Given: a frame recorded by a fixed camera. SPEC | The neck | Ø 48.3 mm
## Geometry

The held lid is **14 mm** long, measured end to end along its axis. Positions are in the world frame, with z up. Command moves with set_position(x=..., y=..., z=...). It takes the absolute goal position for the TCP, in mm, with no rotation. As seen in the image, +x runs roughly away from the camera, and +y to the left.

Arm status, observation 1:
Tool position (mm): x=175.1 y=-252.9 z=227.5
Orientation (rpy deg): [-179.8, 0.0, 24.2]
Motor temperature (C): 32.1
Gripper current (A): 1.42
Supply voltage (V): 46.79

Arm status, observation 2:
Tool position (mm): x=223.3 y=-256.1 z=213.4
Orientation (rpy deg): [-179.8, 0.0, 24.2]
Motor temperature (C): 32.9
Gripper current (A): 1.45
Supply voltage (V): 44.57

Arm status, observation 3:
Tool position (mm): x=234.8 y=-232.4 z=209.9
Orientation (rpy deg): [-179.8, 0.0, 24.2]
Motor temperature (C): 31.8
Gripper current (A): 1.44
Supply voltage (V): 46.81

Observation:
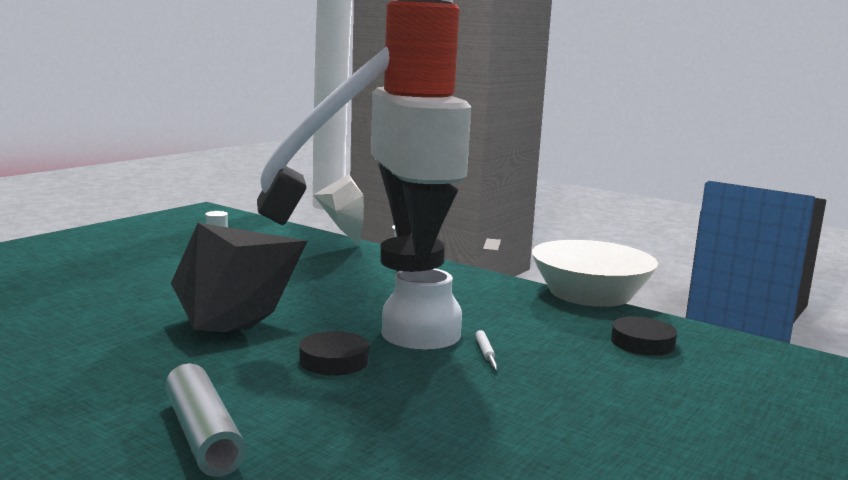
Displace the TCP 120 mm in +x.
set_position(x=354.8, y=-232.4, z=209.9)
